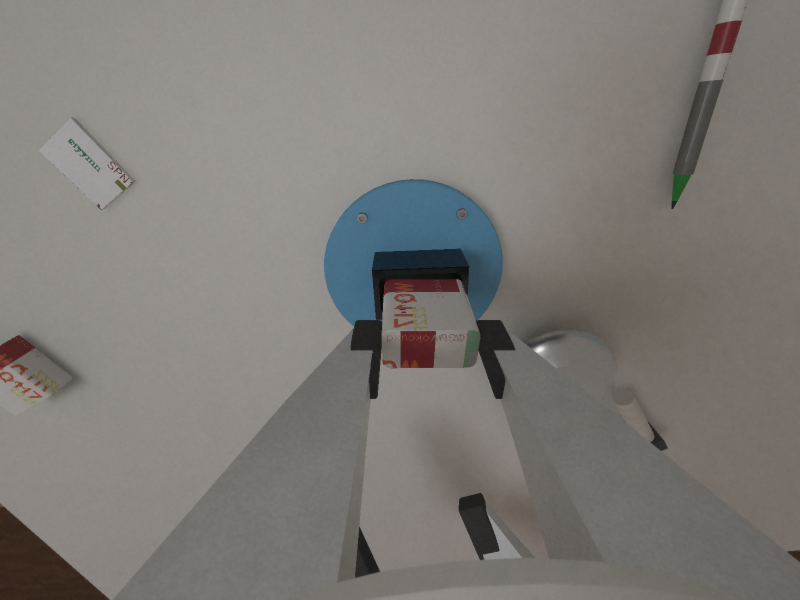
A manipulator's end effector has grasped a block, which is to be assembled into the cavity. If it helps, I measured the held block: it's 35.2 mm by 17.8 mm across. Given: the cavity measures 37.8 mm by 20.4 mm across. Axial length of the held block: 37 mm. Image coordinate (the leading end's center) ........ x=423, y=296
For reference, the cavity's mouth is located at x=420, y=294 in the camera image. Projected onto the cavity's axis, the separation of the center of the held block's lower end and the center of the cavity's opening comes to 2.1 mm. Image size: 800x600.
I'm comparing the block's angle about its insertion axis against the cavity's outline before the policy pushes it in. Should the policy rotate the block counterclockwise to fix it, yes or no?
Yes.
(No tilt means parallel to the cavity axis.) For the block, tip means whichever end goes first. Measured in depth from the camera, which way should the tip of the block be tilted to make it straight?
Away from the camera
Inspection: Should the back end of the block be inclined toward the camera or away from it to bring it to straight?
The back end should be inclined 4.5° toward the camera.
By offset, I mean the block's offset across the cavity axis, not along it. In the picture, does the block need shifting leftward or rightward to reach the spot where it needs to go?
It needs shifting leftward.
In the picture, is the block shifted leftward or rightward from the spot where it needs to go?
It's shifted rightward.
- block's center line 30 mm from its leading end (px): x=428, y=337
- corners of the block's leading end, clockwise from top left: x=383, y=279, x=463, y=279, x=460, y=312, x=384, y=313
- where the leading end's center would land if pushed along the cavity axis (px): x=422, y=294
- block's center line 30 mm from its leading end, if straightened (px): x=428, y=332
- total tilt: 4.5°
